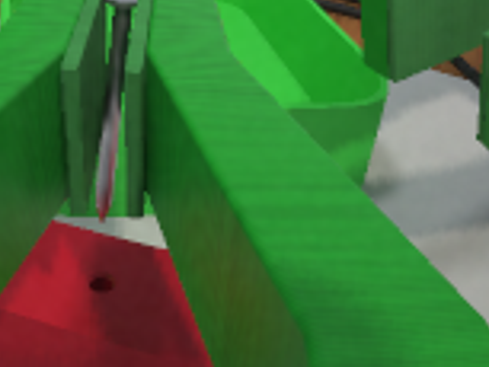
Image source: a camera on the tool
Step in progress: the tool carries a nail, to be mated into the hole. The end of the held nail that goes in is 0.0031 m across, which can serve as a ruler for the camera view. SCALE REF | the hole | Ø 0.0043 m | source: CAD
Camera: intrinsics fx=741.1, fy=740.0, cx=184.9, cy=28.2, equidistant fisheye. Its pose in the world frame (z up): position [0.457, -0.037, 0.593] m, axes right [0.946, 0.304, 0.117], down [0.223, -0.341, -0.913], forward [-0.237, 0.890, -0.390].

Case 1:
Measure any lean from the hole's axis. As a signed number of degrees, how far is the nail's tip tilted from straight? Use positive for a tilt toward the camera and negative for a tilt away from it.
+3°
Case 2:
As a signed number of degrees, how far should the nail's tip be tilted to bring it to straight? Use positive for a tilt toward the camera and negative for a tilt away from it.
-3°
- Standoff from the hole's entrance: 10.9 mm
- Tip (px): (101,222)
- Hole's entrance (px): (101,282)
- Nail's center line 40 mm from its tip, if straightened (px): (100,12)
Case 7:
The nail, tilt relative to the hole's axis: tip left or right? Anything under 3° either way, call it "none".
Left
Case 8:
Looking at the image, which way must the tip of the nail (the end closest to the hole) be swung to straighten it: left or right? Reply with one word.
right
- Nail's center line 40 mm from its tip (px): (123,9)
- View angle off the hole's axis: 48°
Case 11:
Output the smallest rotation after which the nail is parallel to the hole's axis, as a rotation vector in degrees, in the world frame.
[5, -3, 0]
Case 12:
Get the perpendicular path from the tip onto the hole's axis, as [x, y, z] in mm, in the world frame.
[1.3, -3.8, 0.1]
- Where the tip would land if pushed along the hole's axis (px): (102,268)
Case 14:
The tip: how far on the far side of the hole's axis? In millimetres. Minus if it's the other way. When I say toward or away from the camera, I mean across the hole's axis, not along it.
4.0
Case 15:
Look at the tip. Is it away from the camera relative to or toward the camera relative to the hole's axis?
Away
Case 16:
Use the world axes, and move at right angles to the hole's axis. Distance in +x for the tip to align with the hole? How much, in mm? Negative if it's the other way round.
1.3
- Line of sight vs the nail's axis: 56°
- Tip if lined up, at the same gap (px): (100,235)
